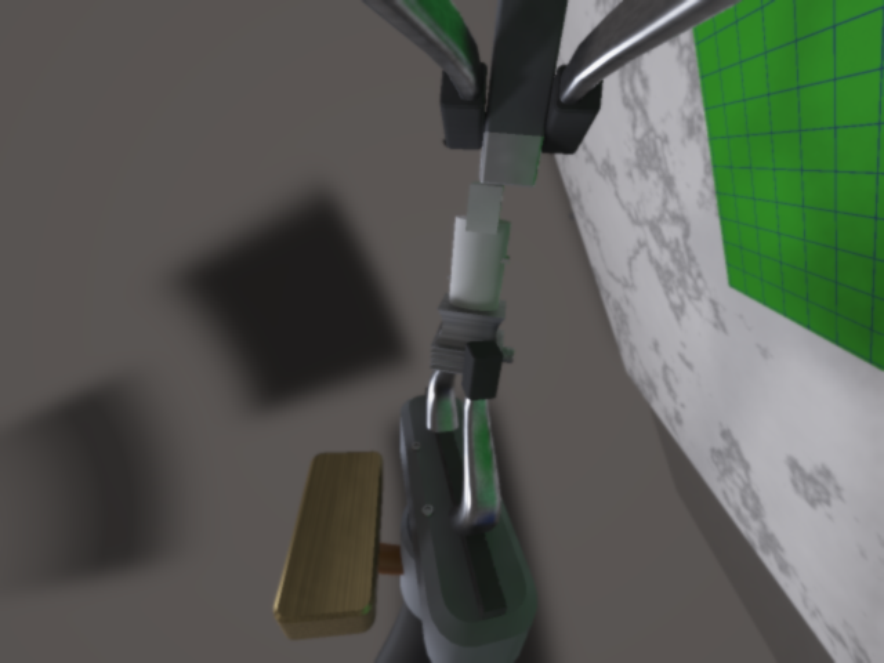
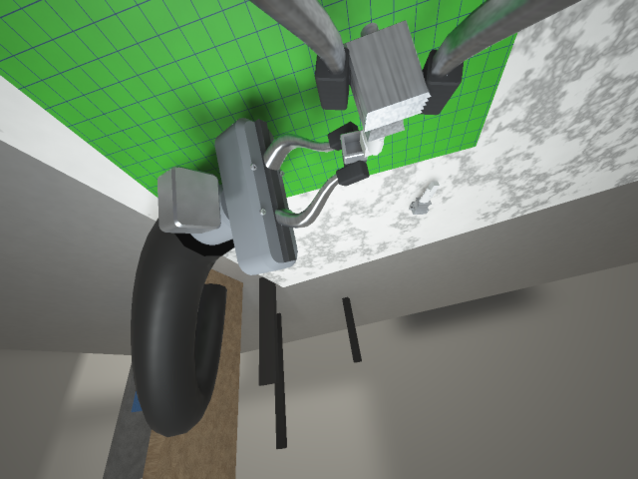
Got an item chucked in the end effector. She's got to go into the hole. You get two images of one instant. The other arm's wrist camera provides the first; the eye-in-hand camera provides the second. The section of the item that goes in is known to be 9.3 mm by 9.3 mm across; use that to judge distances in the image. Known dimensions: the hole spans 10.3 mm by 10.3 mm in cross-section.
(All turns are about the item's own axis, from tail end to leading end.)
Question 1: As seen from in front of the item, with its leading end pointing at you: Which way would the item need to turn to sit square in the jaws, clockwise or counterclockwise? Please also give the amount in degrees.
Counterclockwise, 23°
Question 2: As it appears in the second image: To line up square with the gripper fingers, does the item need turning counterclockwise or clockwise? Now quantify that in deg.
Clockwise, 23°
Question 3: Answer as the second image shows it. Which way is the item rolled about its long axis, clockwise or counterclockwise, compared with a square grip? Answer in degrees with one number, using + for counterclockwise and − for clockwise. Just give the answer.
23
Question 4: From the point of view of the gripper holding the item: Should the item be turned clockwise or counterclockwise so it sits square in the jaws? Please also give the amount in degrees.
Clockwise, 23°
